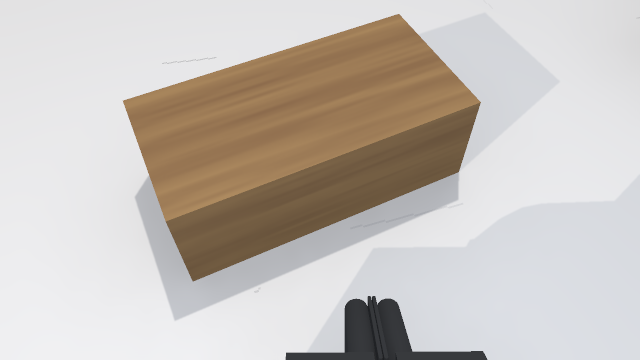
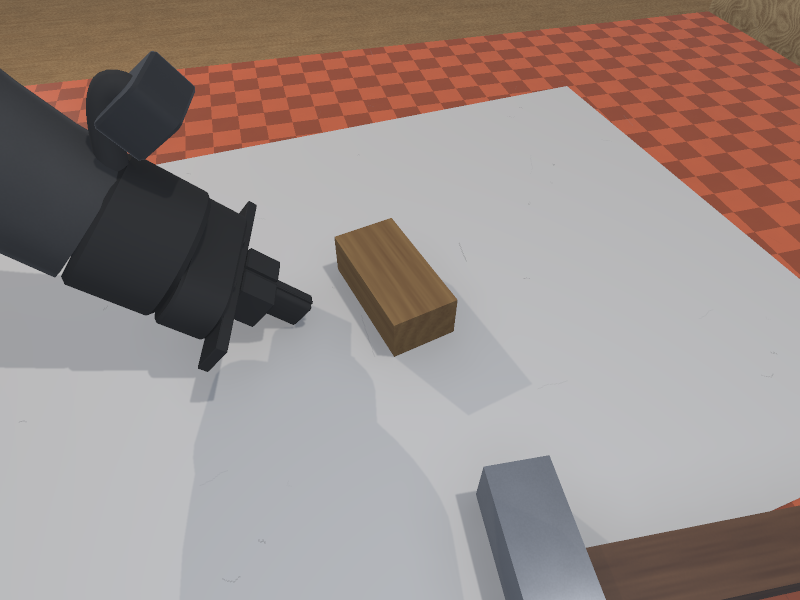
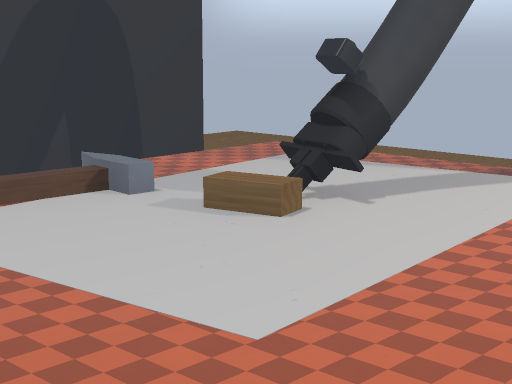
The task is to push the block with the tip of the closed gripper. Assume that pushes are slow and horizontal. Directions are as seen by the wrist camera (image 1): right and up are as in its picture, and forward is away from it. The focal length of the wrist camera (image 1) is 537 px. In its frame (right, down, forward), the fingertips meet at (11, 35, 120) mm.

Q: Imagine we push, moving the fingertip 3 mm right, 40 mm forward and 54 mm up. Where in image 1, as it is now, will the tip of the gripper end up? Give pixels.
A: (367, 118)

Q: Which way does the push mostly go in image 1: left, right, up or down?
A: up

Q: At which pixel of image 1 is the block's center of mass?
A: (302, 138)

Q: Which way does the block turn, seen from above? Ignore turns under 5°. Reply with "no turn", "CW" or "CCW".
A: CCW
